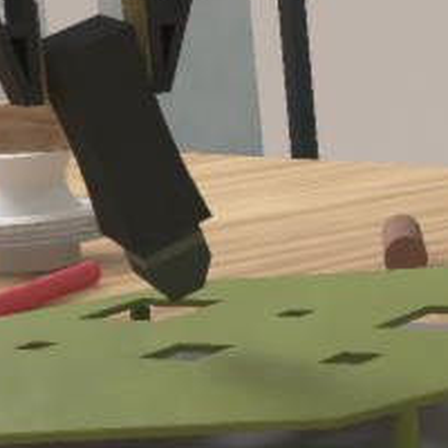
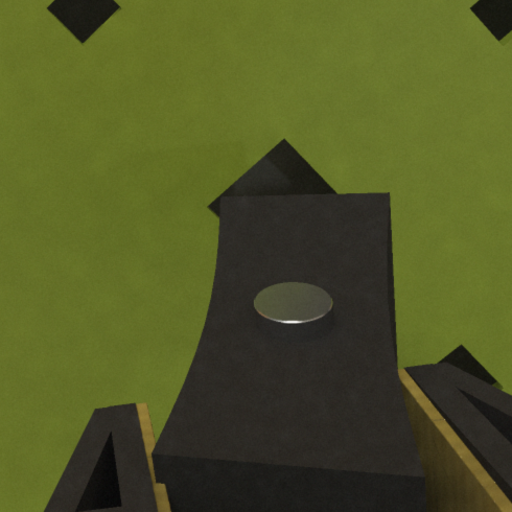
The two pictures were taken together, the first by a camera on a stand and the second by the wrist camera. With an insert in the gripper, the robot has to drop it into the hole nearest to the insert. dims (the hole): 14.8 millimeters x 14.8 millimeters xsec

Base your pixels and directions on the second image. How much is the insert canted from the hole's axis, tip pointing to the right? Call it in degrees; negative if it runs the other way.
17.5
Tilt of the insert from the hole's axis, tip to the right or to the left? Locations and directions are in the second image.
right
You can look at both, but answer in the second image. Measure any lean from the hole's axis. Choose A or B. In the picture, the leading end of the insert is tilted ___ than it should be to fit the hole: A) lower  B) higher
B
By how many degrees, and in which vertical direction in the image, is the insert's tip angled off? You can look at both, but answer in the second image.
8.0° up
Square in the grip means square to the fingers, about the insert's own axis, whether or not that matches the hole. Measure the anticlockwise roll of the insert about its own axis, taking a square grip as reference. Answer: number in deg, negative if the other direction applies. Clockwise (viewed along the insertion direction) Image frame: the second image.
0.9
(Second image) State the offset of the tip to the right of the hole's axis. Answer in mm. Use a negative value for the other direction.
0.9
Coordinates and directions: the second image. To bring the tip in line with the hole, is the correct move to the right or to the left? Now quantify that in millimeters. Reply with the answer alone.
0.9 mm left
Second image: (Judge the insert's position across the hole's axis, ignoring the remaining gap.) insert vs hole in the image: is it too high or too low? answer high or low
high
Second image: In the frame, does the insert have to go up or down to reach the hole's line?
It has to go down in the frame.
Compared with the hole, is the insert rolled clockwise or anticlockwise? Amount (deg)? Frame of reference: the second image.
35.5 deg clockwise
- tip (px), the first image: (184, 291)
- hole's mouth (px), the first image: (186, 351)
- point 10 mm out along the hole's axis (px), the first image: (182, 305)
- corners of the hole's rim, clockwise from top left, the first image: (136, 358), (179, 343), (235, 345), (193, 360)
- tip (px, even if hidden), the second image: (313, 224)
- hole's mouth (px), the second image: (278, 207)
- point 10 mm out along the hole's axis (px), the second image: (299, 232)
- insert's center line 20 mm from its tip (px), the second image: (308, 307)
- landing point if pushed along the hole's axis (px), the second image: (286, 194)
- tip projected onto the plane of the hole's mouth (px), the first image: (189, 349)
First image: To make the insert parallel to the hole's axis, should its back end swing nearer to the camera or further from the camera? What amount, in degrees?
10.5 deg further
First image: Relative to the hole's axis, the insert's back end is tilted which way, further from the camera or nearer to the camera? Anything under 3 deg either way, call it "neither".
nearer
